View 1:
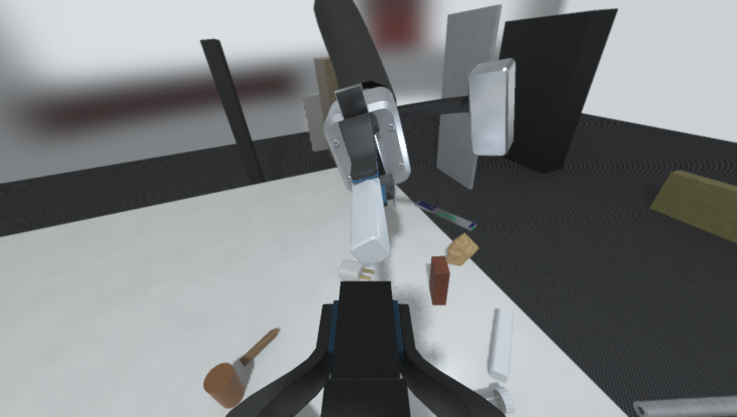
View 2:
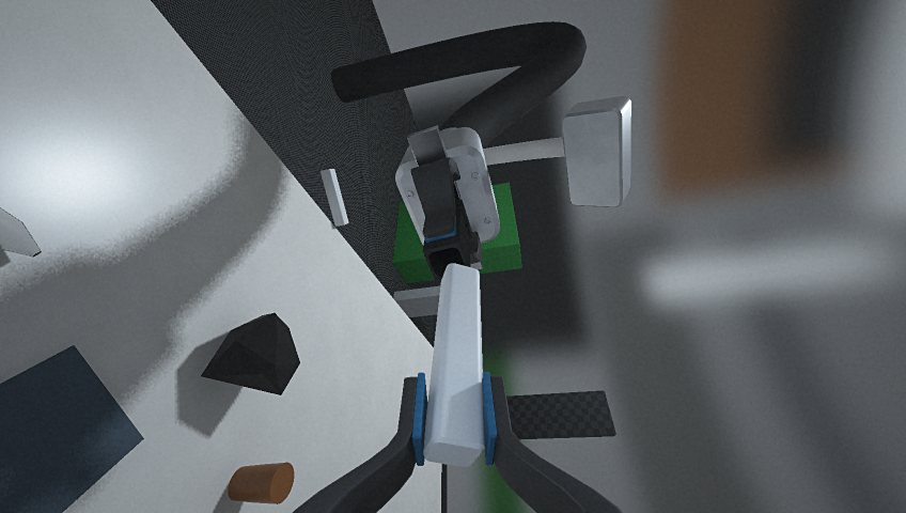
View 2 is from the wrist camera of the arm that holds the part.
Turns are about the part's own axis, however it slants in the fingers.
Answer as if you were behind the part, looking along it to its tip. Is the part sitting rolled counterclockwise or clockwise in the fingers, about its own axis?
Clockwise
